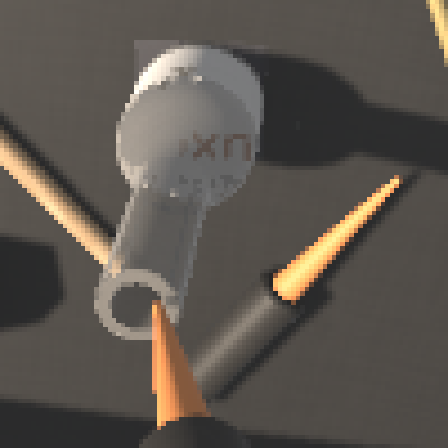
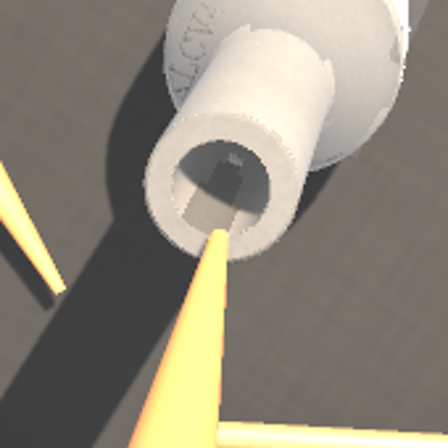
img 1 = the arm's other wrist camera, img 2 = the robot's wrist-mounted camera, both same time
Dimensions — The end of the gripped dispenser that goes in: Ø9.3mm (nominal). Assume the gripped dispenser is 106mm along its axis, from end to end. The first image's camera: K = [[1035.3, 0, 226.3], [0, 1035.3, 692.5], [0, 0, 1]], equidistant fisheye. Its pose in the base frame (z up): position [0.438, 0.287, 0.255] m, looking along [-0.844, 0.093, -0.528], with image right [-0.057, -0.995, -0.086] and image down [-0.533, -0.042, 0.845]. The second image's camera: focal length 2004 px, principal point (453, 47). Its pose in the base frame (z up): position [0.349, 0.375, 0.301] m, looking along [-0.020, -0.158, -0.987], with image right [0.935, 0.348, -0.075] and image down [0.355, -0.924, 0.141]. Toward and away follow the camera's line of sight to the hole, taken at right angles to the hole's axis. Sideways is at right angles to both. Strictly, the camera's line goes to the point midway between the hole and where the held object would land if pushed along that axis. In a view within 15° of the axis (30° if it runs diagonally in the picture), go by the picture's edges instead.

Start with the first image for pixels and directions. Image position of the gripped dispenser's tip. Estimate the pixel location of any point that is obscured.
(158, 305)
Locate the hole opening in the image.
(137, 306)
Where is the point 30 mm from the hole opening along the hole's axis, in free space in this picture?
(109, 407)
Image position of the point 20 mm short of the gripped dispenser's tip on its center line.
(170, 359)
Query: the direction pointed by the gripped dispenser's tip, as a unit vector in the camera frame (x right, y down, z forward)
[-0.15, -0.73, 0.67]
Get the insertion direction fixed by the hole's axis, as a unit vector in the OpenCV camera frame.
[0.08, -0.80, 0.59]
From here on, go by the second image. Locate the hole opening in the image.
(221, 188)
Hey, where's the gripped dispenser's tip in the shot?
(219, 237)
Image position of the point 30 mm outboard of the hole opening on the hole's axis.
(180, 274)
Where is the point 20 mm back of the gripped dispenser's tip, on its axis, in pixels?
(195, 347)
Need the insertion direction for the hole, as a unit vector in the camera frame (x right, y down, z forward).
[0.00, -0.17, 0.98]
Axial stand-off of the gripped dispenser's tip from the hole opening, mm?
2 mm
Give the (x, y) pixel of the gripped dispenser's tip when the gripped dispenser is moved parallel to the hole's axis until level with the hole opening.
(221, 231)
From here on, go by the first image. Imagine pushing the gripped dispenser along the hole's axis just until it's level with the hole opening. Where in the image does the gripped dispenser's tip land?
(160, 299)
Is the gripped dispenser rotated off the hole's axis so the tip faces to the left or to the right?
Left
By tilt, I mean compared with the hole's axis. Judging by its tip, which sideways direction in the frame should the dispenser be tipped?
Right
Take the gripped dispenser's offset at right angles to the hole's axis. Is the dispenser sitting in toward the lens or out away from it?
in
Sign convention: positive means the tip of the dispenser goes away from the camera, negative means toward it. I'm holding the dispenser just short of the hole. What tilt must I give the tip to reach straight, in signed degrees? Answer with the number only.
-9.1
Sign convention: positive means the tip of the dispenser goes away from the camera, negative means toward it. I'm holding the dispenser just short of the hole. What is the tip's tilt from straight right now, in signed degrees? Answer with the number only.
9.1
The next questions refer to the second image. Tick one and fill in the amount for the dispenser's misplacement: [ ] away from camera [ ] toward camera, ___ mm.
Away from camera, 4 mm
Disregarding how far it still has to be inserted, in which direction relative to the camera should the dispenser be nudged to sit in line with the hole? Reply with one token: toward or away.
toward
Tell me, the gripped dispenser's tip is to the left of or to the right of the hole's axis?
Right
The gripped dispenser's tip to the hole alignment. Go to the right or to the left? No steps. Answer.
Left
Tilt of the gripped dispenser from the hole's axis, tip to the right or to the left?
Left
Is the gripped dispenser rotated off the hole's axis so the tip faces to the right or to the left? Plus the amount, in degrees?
5.9° left
